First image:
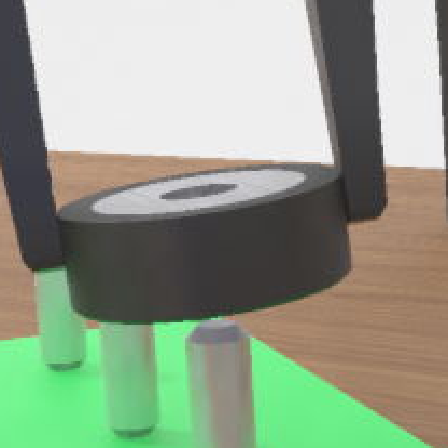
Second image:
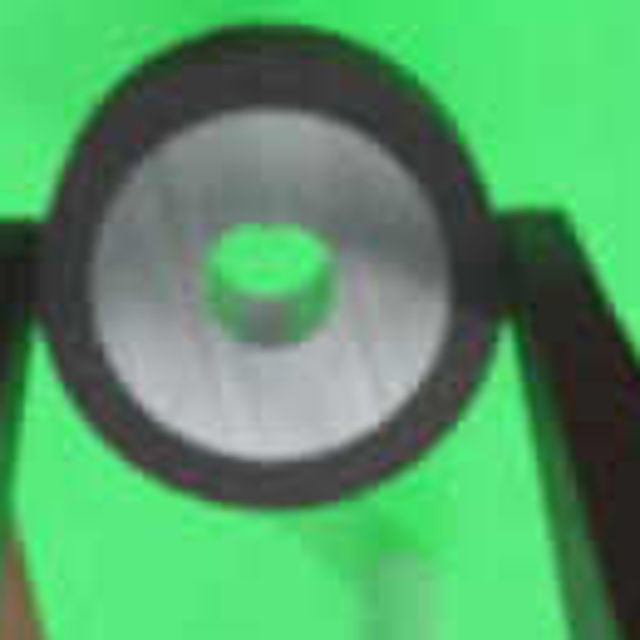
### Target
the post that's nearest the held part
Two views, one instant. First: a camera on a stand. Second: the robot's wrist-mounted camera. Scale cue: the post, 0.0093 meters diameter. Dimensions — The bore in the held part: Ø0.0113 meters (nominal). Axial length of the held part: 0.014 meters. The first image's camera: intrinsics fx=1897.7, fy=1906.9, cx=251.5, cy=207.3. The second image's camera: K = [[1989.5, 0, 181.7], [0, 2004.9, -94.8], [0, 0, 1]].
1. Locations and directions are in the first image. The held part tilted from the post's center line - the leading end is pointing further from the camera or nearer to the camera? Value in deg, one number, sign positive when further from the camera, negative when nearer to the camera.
+0.4

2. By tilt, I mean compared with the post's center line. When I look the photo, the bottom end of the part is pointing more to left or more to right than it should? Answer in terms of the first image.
right

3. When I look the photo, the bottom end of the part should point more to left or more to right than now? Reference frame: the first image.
left

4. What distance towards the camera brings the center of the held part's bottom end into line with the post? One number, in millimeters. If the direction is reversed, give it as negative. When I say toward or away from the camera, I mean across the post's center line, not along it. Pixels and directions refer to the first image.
+3.0

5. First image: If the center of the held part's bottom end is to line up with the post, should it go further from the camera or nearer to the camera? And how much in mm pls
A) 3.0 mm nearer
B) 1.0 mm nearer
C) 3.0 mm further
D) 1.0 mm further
A
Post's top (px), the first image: (216, 323)
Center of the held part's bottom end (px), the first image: (212, 288)
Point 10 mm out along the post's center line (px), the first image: (212, 254)
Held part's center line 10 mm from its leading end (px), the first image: (202, 220)
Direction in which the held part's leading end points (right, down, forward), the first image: [0.14, 0.98, 0.16]
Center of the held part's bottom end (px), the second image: (268, 236)
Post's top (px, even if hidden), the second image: (271, 190)
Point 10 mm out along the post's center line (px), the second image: (263, 222)
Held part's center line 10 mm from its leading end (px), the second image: (269, 271)
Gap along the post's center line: 4.4 mm
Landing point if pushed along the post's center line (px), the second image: (272, 222)
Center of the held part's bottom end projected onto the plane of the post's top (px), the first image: (214, 319)
